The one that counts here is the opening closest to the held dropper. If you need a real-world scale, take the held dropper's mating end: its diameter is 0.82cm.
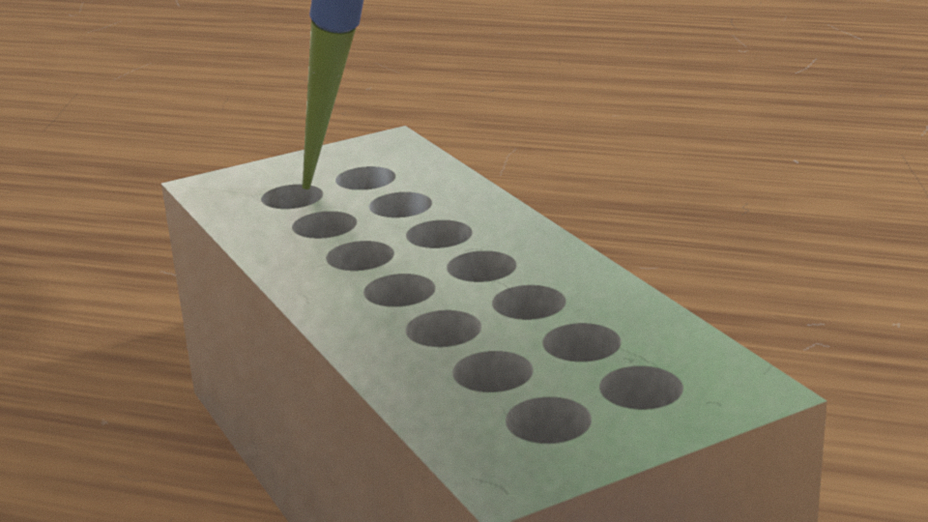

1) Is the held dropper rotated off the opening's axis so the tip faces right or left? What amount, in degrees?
13 deg left

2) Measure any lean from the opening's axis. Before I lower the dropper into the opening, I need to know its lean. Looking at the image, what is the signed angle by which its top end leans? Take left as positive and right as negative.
-13°

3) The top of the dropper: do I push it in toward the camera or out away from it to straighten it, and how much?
Out away from the camera, 12 degrees

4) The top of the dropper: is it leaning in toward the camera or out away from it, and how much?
In toward the camera, 12 degrees

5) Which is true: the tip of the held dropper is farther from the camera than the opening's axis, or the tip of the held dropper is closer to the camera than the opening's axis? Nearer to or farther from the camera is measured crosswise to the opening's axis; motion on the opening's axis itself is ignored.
farther

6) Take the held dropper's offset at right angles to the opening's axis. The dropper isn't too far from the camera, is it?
Yes, it is.

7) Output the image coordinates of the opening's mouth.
[292, 196]

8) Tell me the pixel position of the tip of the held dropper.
[306, 187]

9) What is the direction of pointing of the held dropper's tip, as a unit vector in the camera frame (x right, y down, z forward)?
[-0.20, 0.79, 0.58]

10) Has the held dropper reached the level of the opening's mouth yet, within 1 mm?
yes

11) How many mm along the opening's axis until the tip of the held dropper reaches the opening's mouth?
0 mm

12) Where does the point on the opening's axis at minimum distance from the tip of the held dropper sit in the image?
[292, 194]

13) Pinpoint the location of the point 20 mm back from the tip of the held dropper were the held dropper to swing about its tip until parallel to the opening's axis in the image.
[295, 89]

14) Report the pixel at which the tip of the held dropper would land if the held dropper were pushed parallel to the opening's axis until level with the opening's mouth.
[306, 189]
